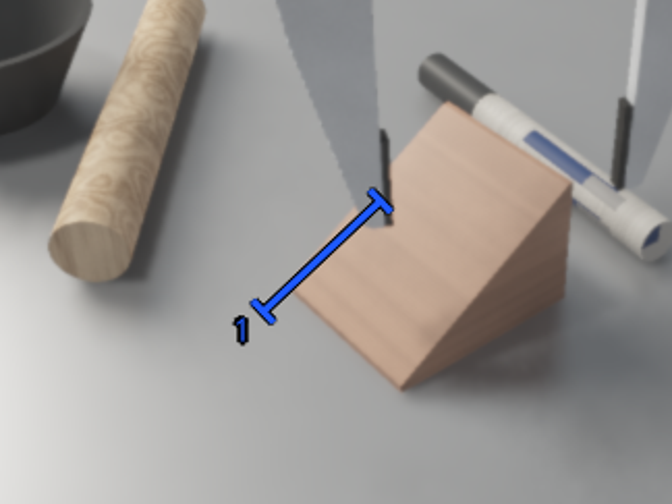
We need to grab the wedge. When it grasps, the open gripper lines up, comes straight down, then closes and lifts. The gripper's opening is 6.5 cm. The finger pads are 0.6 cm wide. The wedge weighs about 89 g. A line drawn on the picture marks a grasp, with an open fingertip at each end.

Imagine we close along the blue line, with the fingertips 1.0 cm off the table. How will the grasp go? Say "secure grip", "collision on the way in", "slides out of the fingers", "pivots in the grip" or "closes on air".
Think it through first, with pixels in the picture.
Open fingertips: [263, 311] and [380, 201]
Way in: clear.
The fingers overlap it by 0.9 cm from their tips.
They meet a corner or a slope.
That's too steep for friction to hold.
Answer: slides out of the fingers
